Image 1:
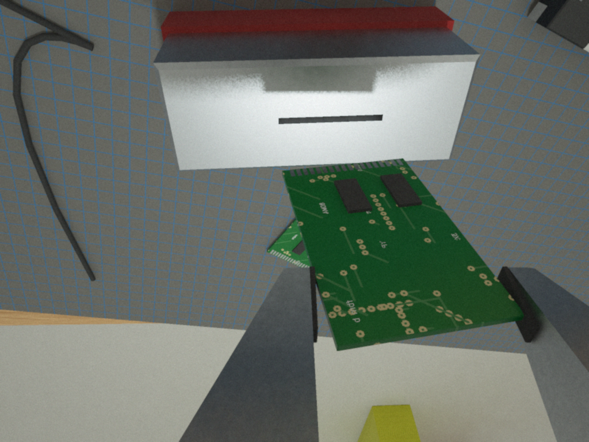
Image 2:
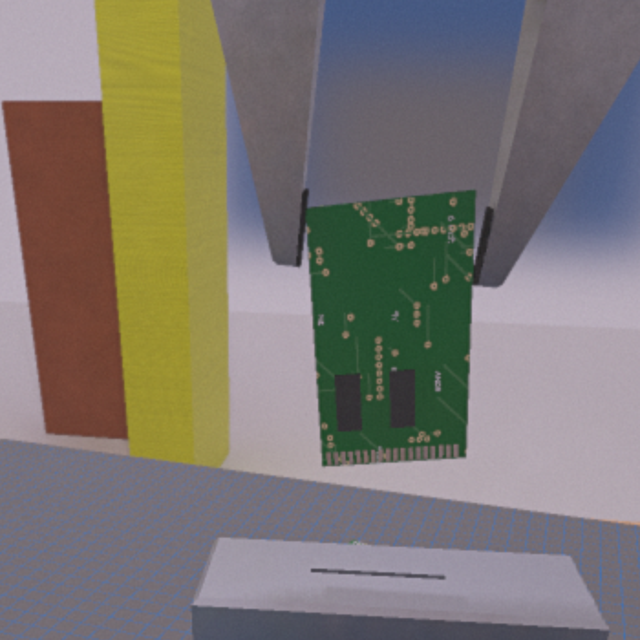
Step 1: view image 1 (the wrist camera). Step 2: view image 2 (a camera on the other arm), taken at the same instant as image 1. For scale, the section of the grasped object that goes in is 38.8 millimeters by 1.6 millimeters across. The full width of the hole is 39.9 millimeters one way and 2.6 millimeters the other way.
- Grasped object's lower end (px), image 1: (343, 166)
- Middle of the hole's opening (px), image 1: (330, 119)
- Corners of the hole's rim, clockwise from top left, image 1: (278, 117), (383, 114), (382, 120), (278, 124)
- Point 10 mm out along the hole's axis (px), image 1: (334, 132)
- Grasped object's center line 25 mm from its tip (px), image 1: (369, 214)
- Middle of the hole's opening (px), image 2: (377, 573)
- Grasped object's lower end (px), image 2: (393, 461)
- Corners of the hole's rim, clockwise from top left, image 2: (311, 568), (444, 575), (445, 579), (310, 572)
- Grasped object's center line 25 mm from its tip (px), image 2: (391, 368)
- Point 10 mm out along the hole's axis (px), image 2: (380, 543)
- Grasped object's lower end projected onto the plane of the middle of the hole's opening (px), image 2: (381, 576)
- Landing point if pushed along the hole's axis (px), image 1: (328, 115)
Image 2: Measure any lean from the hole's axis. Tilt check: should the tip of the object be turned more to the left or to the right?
left
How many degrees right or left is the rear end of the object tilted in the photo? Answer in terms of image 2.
6° left.
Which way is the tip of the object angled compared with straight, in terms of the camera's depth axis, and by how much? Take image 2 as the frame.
Away from the camera, 2°
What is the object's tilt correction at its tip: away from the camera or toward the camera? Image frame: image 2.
The tip needs 2° toward the camera.
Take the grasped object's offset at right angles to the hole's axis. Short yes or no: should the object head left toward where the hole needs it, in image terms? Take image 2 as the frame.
Yes
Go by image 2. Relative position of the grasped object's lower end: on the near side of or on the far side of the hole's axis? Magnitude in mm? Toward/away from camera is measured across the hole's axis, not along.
1.7 mm to the near side
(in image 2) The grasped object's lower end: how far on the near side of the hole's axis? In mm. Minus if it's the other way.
+1.7
